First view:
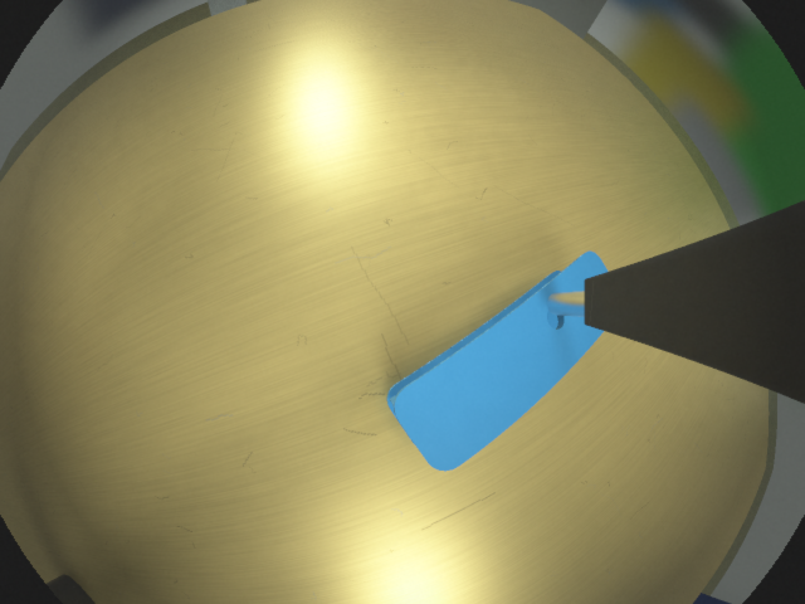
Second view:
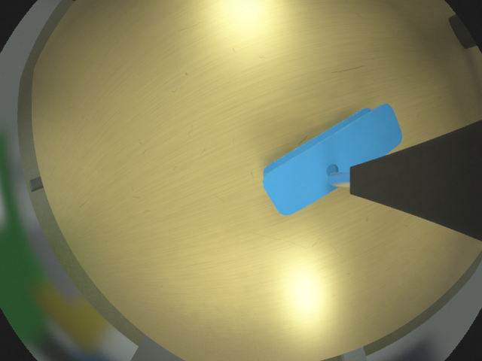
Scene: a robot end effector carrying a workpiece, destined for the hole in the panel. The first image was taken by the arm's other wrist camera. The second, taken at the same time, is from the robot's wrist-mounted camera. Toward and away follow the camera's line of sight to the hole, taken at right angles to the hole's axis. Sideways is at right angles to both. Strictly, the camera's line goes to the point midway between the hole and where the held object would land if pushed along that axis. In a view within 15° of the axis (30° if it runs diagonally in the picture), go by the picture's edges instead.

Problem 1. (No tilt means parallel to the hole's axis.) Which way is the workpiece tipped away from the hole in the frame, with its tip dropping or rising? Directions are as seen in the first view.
rising
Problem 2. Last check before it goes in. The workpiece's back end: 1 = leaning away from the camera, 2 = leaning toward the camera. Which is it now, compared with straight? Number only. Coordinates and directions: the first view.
2
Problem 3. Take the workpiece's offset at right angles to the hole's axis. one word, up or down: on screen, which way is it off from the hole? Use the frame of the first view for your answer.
up
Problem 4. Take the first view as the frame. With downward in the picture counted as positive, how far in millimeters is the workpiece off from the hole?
-5.3 mm
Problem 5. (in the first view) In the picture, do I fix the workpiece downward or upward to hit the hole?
Fix it downward in the picture.
